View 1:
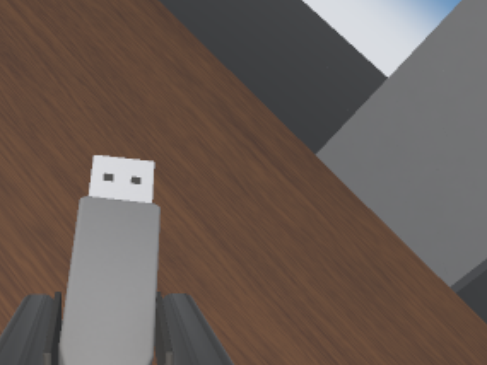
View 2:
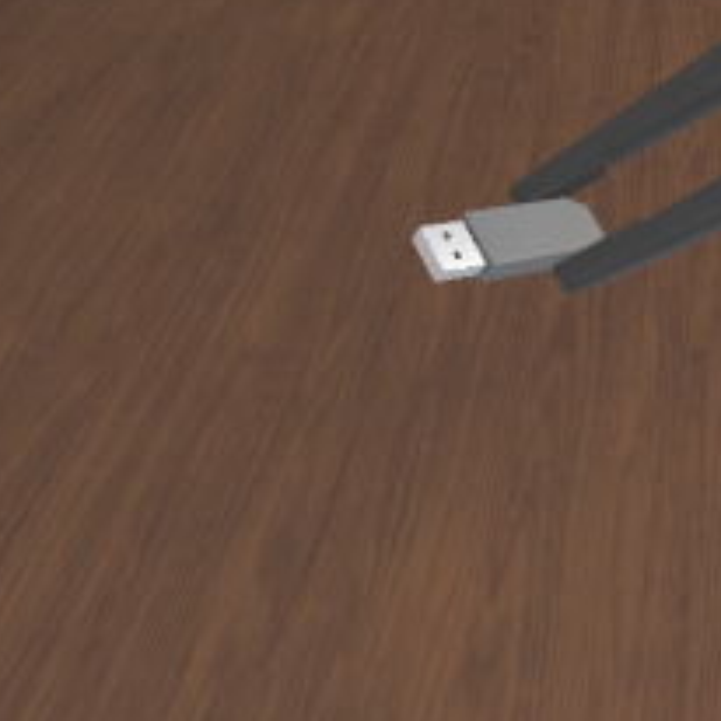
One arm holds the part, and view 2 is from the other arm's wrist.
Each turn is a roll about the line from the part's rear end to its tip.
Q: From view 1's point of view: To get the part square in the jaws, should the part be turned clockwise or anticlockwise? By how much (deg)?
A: 4° anticlockwise
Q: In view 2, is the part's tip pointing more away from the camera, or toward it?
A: toward
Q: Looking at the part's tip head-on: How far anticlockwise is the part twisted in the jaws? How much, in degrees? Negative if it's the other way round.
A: +4
